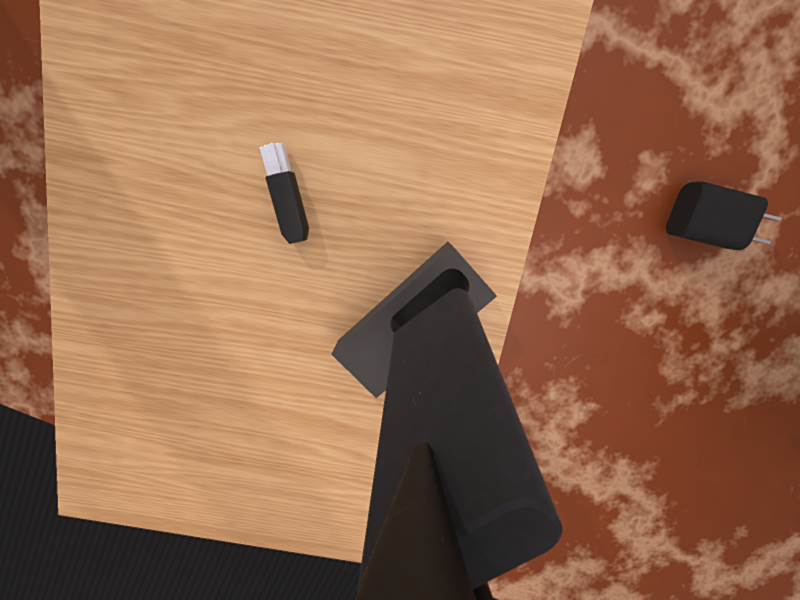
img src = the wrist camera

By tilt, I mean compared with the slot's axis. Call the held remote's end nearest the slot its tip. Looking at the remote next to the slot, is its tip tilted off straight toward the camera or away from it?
Its tip is tilted off toward the camera.
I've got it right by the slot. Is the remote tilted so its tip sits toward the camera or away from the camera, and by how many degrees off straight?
Tip toward the camera, 4°
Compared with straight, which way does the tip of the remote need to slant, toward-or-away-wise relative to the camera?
Away from the camera
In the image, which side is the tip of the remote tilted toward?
Right
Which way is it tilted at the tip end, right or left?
right
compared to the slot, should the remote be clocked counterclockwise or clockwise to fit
counterclockwise
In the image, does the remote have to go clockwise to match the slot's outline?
No.
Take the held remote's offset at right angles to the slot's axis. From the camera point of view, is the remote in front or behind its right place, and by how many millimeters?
Behind, 5 mm
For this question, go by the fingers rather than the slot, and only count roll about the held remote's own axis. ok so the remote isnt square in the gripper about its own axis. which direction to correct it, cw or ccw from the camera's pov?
cw
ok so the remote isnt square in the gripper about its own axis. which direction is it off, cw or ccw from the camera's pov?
ccw
